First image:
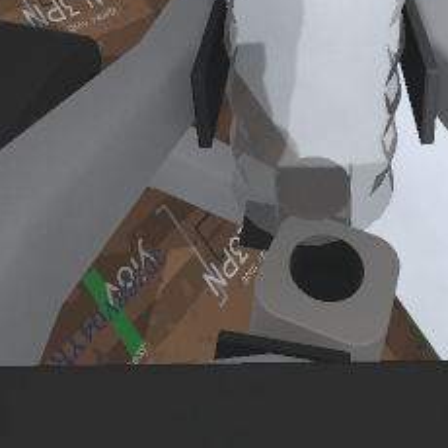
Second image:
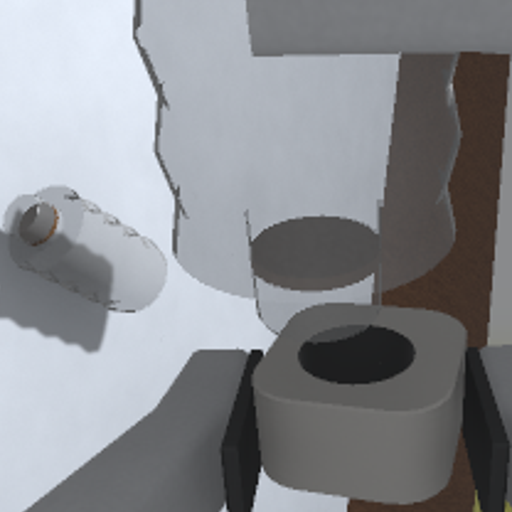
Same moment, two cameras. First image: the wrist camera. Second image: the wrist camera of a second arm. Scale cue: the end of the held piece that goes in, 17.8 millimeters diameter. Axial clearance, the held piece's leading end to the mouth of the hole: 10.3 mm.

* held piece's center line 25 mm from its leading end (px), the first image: x=313, y=133
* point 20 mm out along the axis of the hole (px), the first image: x=337, y=204
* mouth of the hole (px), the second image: x=356, y=352
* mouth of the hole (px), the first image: x=326, y=266
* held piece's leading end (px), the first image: x=312, y=215

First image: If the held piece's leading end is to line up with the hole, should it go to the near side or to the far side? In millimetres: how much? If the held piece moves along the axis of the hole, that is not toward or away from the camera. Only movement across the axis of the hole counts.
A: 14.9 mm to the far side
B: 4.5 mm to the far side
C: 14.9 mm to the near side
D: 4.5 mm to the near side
D
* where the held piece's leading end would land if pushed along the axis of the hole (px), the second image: x=323, y=370
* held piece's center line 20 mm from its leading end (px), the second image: x=311, y=177
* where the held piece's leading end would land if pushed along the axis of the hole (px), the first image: x=308, y=246

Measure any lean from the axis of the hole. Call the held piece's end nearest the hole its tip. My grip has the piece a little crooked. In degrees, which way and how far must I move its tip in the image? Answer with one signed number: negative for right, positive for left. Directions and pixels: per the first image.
6°
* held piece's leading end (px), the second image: x=319, y=308
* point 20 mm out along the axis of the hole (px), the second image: x=352, y=231

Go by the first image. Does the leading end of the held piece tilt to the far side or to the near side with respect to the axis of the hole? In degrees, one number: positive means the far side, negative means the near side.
1
